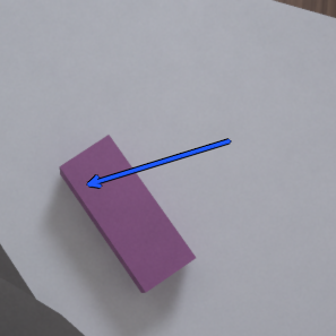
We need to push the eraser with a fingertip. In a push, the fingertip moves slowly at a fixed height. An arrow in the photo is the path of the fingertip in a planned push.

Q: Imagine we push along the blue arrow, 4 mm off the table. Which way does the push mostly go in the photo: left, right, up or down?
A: left

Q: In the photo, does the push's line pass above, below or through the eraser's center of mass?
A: Above it

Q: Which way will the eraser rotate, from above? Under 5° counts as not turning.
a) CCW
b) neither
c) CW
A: a
